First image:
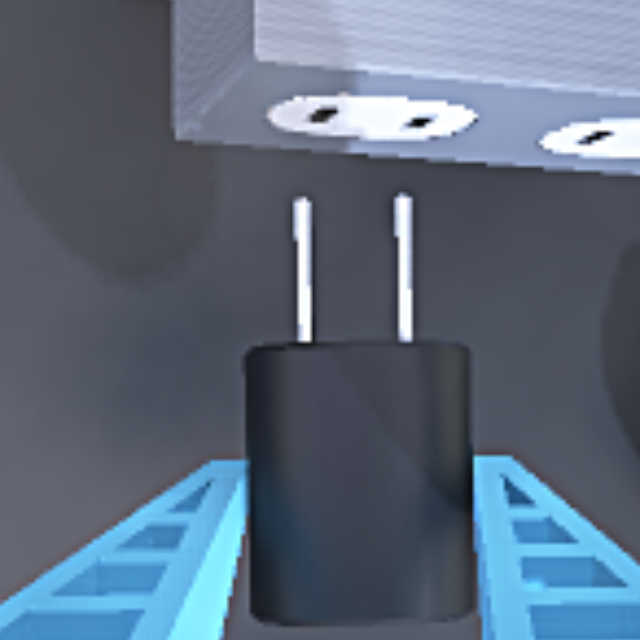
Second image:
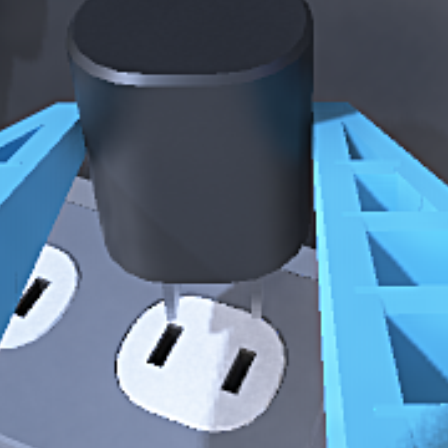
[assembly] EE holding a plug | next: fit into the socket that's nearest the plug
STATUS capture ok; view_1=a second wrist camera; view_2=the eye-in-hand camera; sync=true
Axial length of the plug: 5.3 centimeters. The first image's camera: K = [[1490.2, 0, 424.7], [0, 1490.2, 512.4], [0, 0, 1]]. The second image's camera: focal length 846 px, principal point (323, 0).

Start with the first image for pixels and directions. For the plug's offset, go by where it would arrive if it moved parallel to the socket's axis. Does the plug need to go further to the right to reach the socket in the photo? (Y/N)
Y
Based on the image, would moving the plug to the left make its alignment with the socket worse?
Yes
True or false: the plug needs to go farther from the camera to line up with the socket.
False
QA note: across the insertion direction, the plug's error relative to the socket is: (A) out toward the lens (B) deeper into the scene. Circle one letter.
B
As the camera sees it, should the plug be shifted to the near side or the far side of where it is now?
the near side
